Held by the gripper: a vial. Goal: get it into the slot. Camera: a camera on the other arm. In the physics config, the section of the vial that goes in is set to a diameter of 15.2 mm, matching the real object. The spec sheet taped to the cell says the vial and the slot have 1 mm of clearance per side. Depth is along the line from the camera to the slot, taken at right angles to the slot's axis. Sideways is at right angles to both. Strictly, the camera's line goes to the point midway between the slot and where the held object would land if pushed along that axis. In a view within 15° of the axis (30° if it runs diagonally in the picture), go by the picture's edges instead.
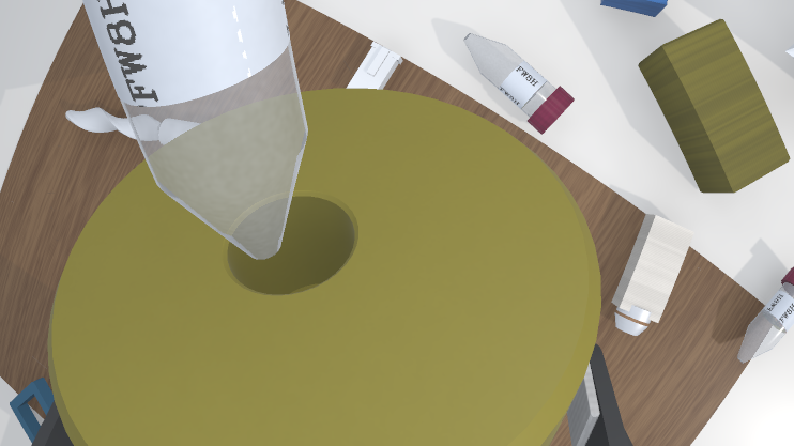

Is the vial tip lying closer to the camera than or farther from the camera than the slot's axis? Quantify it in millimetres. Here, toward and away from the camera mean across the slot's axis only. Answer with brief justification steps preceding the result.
Tip at (264, 246), slot at (288, 238)
Gap along the axis ≈ 7.6 mm
Pushed straight in, it lands at (279, 288)
Its miss has a component of 44.4 px closer to the camera
Scale that way ≈ 5.91 px/mm
Offset = 44.4 / 5.91 = 7.5 mm
So: 7.5 mm closer

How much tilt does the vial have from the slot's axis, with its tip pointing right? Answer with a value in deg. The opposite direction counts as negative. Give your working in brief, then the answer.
Tip at (264, 246)
20 mm back along its center line: (210, 87)
If it were straight, that would be at (213, 90)
The difference has a component of 2.2 px left
At about 11.59 px/mm, that's 2.2 / 11.59 = 0.2 mm
Its tail end leans asin(0.2 / 20) = 1° that way, so its tip points right
So: +1

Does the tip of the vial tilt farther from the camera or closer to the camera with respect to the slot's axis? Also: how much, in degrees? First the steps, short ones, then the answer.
If it were straight, the vial would be seen about 45° from end-on
It's seen about 47° from end-on
Its tail end leans 47 - 45 = 2° farther from the camera, so its tip points closer to the camera
So: 2 degrees closer

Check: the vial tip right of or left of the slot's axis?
Left

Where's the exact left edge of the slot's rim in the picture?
(226, 260)
